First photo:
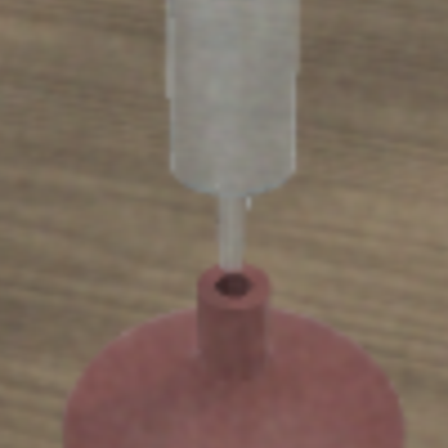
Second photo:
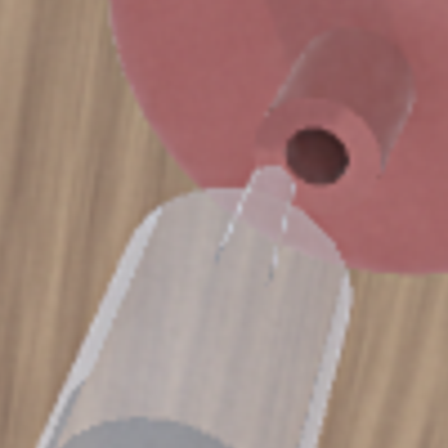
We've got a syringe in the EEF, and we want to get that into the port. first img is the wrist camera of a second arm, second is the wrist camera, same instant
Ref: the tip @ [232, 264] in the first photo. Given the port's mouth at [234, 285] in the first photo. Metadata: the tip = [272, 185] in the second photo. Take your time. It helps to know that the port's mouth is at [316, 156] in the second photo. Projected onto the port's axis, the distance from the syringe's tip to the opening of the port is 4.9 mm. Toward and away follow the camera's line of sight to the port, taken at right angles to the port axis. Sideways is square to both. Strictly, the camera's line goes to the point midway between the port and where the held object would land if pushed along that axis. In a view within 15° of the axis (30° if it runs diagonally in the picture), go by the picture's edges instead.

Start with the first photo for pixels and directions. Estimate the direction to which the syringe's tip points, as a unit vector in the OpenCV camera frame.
[-0.01, 0.82, 0.57]
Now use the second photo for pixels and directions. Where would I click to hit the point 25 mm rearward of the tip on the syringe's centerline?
[202, 385]
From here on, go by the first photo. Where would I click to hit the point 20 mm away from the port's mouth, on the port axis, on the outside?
[234, 153]
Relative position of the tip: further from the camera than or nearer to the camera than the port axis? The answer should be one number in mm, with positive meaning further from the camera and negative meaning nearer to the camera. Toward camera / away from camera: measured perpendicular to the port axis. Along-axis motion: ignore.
-1.9
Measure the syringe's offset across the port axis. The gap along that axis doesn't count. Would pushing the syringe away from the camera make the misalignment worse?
No
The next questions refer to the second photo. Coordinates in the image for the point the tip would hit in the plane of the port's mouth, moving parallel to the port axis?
[290, 152]
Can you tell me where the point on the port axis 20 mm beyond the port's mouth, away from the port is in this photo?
[240, 302]
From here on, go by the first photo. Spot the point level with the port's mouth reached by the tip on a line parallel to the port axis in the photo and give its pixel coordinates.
[231, 295]
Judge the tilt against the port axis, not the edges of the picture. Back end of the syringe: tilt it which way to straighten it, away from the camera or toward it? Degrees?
Toward the camera, 5°
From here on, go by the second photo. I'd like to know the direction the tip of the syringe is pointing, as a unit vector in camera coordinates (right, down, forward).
[0.07, -0.45, 0.89]
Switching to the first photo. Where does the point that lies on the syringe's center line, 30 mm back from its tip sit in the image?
[232, 40]
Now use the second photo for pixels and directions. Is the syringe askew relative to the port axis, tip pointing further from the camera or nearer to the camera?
further
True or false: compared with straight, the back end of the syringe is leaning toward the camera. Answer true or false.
true
